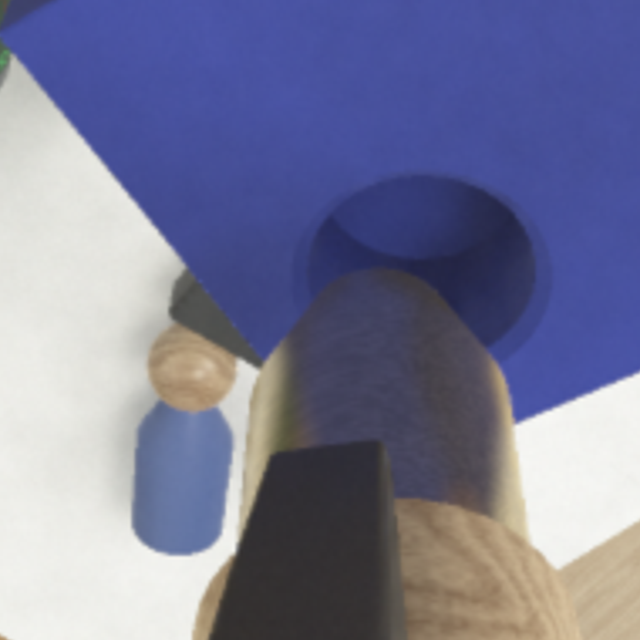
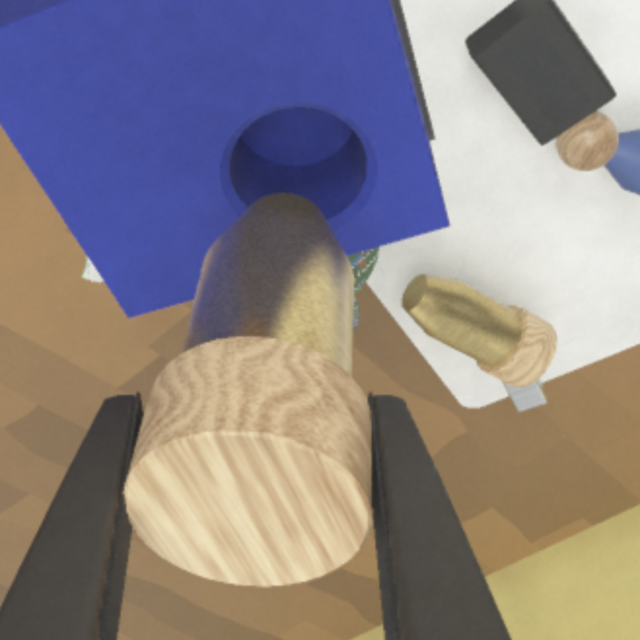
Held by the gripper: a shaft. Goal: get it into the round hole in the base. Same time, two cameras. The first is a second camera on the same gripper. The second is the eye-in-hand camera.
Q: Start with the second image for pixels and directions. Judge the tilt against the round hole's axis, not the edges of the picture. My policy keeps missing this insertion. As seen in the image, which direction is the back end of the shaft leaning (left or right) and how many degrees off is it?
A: Left, 5 degrees

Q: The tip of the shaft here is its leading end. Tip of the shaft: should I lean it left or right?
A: Left.

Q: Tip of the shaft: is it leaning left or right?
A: Right.

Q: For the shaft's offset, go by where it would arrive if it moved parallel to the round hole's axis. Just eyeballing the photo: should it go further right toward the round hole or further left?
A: It should go further right.

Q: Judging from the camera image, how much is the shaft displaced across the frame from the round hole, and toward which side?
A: 3 mm toward the left

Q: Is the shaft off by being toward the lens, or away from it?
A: Away from the lens, 5 mm.

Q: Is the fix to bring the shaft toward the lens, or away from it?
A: Toward the lens, 5 mm.

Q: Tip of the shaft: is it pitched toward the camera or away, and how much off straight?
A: Away, 3°

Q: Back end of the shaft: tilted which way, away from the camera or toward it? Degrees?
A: Toward the camera, 3°

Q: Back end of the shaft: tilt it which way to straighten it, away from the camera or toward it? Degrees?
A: Away from the camera, 3°
